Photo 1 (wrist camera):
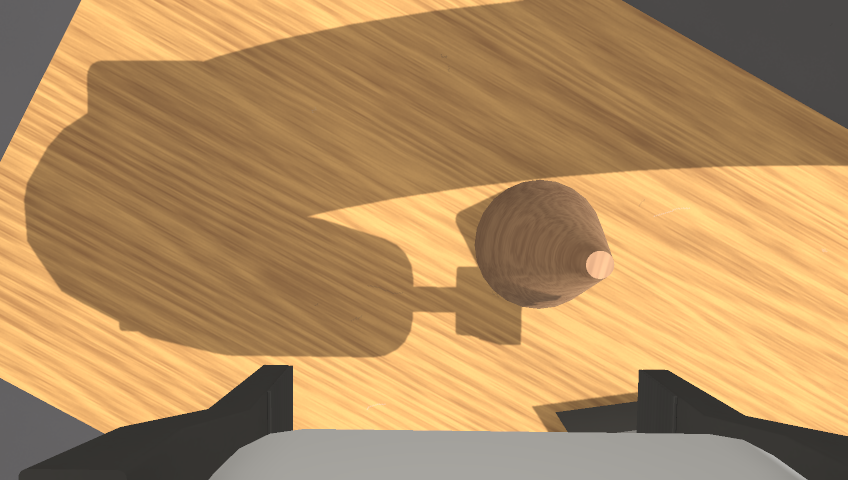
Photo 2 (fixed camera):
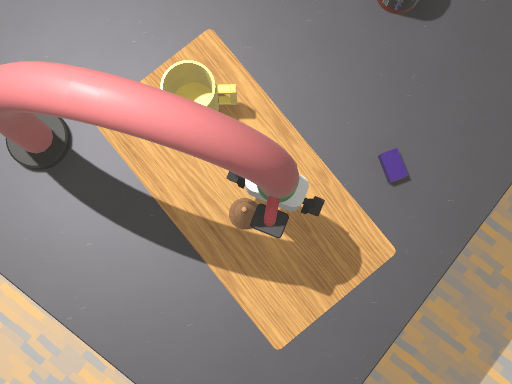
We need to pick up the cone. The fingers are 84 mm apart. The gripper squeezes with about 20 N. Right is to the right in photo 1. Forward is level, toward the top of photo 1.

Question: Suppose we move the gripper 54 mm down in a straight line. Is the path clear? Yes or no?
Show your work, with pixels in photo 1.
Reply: Path of the gripper's tip: (465, 402) to (453, 346)
Height above the table: 65 mm to 11 mm
Nothing is in the way.
Answer: Yes
